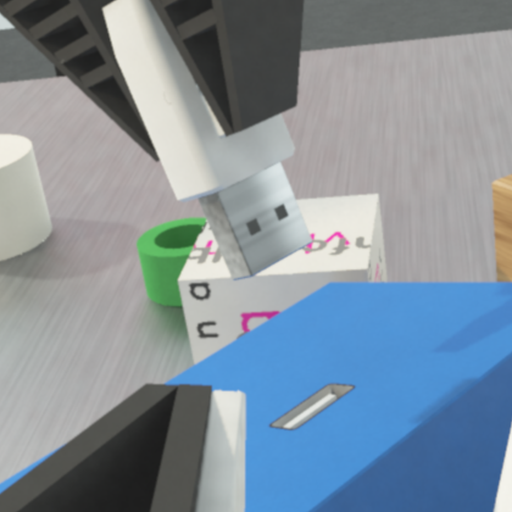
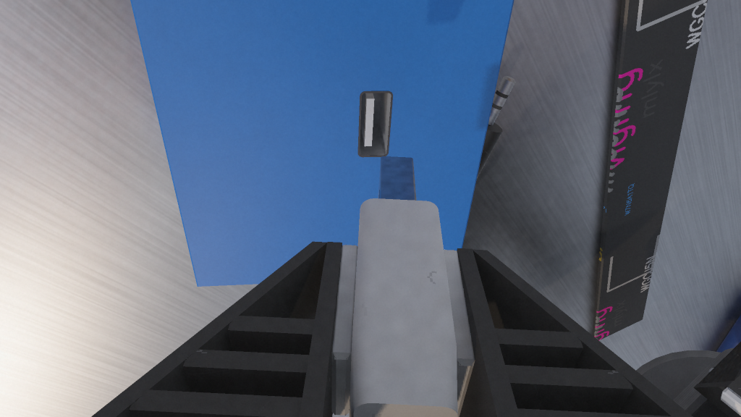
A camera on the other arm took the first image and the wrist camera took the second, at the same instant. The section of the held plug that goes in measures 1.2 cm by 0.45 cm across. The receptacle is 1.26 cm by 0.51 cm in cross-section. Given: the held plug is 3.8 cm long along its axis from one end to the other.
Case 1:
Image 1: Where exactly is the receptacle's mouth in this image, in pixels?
(312, 406)

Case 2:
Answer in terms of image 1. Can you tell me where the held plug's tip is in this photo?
(273, 261)

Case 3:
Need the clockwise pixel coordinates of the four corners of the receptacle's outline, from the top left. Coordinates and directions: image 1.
(269, 425), (329, 384), (354, 386), (294, 429)

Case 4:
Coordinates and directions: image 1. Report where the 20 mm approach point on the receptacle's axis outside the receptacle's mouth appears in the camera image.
(269, 273)

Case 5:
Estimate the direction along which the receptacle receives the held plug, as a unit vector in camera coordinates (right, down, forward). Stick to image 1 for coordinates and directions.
[0.29, 0.91, 0.30]

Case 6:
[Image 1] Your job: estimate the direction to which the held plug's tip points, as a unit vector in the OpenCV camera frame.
[0.38, 0.90, 0.21]

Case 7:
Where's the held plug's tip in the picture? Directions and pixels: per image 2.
(393, 191)

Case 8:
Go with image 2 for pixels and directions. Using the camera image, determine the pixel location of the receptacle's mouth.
(374, 125)

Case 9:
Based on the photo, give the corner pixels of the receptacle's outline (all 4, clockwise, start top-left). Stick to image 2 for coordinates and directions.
(361, 92), (391, 92), (386, 155), (359, 155)

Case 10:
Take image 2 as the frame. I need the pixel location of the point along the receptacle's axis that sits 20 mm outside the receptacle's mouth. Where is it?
(389, 191)

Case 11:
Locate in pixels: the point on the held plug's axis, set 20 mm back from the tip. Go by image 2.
(396, 293)

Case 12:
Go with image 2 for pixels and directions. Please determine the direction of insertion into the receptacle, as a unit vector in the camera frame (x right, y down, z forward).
[-0.09, -0.62, 0.78]

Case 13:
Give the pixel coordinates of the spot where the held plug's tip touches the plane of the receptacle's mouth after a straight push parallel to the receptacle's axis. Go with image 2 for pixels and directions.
(377, 120)

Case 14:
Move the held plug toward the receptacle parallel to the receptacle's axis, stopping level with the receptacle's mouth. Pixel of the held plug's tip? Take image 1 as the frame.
(319, 402)

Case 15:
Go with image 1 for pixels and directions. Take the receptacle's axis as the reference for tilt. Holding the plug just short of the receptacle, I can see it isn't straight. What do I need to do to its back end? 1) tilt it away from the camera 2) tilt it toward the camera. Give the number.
2

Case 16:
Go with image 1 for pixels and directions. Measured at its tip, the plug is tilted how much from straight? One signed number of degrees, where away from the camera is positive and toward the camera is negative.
-5.6°

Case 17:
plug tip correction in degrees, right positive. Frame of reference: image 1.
-4.6

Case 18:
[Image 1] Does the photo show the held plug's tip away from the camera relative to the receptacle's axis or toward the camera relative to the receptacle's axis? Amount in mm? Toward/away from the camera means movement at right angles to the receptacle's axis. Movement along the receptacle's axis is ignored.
0.4 mm away

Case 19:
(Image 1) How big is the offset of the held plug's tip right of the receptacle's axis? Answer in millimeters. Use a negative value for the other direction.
+1.0

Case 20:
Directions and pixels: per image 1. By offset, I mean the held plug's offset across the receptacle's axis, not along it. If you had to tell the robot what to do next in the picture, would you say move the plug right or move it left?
I'd say move it left.

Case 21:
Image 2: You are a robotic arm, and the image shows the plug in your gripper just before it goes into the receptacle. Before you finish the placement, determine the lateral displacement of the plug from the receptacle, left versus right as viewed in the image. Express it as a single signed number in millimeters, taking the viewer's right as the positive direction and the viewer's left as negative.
+0.6 mm

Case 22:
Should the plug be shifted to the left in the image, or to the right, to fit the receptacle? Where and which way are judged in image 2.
It should be shifted to the left.
